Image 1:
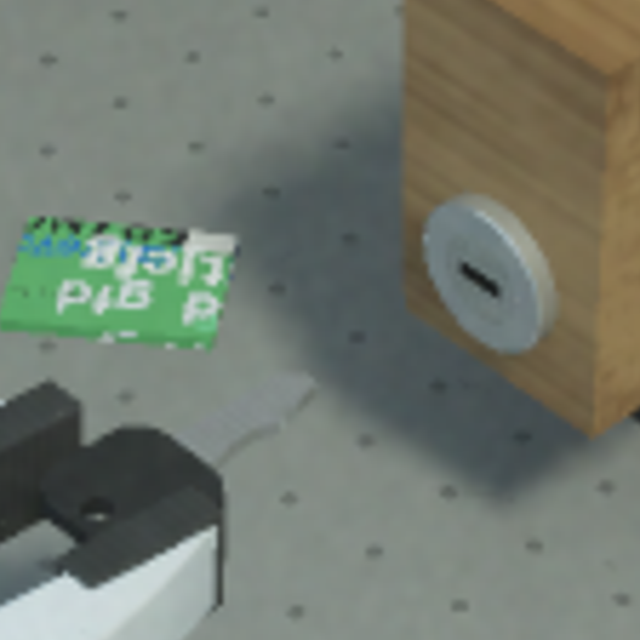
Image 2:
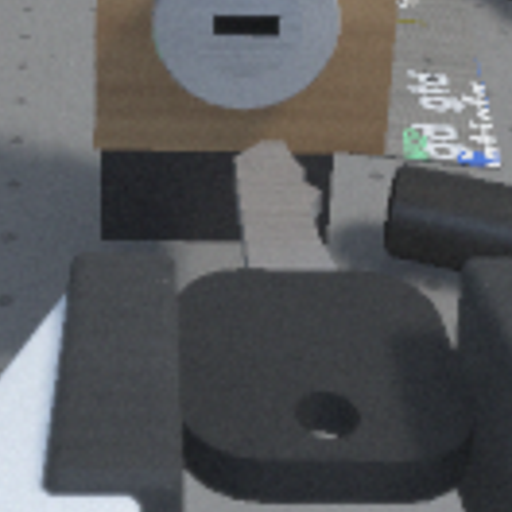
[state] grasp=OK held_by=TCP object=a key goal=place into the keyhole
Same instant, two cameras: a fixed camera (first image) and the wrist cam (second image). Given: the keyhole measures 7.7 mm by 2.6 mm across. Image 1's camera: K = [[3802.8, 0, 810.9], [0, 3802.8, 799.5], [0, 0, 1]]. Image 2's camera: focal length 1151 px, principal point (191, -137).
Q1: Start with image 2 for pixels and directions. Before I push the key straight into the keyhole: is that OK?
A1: Yes. It's lined up and straight, so push it straight in.
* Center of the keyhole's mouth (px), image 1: (480, 279)
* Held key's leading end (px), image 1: (311, 384)
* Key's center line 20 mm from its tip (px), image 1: (192, 458)
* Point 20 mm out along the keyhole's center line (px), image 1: (369, 349)
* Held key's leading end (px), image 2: (271, 152)
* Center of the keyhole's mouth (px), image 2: (246, 25)
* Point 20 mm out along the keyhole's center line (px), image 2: (261, 103)
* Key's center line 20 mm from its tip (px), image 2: (297, 285)
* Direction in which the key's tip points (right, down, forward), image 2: [-0.03, -0.25, 0.97]
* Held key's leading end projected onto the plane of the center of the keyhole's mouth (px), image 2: (246, 24)
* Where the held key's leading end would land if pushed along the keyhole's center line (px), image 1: (480, 279)
